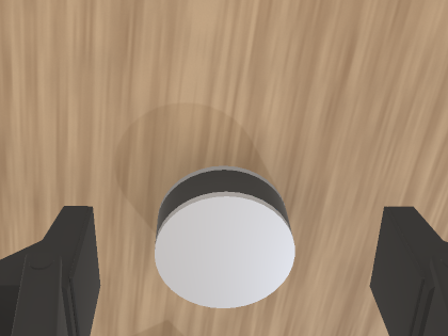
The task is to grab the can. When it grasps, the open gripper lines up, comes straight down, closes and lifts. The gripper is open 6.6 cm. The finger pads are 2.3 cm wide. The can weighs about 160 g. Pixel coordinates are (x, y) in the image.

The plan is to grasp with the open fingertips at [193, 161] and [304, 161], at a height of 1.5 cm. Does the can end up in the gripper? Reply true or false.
false
